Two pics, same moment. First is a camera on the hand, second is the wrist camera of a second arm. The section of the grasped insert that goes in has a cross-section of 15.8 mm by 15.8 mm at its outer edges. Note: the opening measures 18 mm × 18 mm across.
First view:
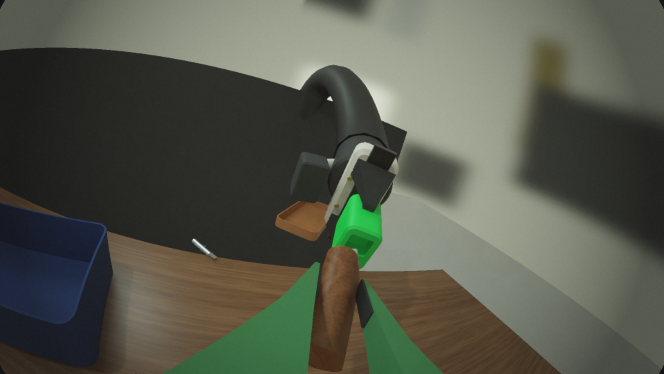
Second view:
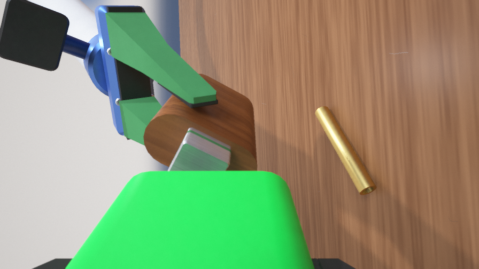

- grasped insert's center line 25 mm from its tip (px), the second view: [206, 139]
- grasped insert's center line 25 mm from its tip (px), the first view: [340, 285]
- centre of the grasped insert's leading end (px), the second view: [196, 172]
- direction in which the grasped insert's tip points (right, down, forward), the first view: [0.21, -0.49, 0.85]
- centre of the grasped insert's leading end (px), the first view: [347, 256]
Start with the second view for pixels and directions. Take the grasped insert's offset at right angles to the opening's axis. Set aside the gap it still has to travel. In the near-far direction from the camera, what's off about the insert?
It's too near the camera.
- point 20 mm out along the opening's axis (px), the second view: [197, 179]
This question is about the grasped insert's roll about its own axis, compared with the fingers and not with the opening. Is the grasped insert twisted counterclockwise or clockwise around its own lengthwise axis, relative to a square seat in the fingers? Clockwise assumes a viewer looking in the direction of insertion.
counterclockwise
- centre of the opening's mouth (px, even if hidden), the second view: [187, 213]
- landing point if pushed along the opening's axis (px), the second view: [190, 192]
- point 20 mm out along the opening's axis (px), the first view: [355, 266]
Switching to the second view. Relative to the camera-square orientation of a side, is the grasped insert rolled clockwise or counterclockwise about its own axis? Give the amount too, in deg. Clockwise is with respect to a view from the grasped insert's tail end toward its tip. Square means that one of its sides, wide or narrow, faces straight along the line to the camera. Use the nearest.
11° counterclockwise
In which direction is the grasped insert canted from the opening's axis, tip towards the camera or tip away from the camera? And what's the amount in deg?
4° away
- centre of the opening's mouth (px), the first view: [357, 246]
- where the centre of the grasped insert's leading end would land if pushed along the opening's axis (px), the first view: [348, 243]
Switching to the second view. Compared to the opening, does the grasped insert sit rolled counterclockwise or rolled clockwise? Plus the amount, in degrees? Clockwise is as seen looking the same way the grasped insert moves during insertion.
29° counterclockwise
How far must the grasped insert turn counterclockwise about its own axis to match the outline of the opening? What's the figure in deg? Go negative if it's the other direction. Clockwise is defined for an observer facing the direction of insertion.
-29
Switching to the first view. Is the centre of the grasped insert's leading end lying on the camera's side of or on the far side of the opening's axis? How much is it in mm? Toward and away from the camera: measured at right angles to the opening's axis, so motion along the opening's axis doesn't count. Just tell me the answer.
1 mm to the camera's side
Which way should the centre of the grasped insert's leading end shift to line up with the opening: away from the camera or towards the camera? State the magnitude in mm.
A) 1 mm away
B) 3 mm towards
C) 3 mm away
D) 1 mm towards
A
